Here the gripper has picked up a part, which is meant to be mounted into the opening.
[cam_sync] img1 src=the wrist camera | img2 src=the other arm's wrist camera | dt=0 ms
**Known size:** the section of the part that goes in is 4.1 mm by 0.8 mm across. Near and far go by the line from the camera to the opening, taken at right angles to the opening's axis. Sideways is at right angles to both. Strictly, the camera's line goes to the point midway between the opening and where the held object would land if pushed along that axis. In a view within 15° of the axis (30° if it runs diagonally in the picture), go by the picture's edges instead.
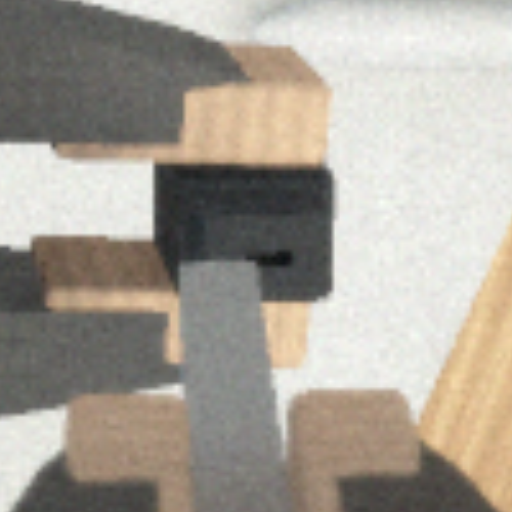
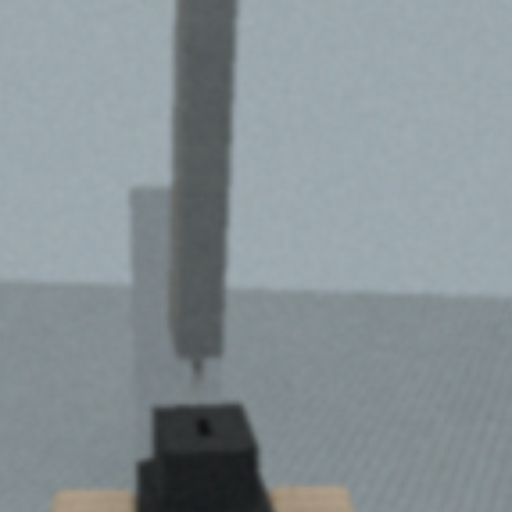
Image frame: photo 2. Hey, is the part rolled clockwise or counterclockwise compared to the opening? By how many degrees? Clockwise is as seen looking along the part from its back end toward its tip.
Hard to tell from this view: somewhere between 20° clockwise and 8° counterclockwise. A closer look or another angle would help.

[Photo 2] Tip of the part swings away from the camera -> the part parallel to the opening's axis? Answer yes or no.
No

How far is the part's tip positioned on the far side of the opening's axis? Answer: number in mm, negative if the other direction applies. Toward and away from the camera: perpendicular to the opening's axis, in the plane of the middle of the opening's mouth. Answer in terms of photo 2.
-6.1

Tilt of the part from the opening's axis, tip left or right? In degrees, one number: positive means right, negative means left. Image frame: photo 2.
-2

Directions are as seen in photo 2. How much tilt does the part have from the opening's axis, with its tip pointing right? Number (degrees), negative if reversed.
-2
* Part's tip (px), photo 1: (215, 264)
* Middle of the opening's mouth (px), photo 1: (269, 259)
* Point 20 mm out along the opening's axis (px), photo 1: (313, 333)
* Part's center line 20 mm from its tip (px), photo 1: (223, 346)
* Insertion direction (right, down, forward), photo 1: [-0.16, -0.37, 0.91]
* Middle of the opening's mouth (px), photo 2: (203, 427)
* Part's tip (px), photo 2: (193, 391)
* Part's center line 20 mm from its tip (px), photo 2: (200, 162)
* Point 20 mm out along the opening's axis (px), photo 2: (204, 206)
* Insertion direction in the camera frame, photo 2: [0.01, 0.91, 0.41]
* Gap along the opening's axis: 5.6 mm
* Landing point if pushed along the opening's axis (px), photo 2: (193, 452)
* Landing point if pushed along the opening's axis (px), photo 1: (205, 245)

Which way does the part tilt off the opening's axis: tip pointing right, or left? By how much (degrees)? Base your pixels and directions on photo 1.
7° right

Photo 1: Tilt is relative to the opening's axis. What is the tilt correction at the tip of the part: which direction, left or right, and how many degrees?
Left, 7°
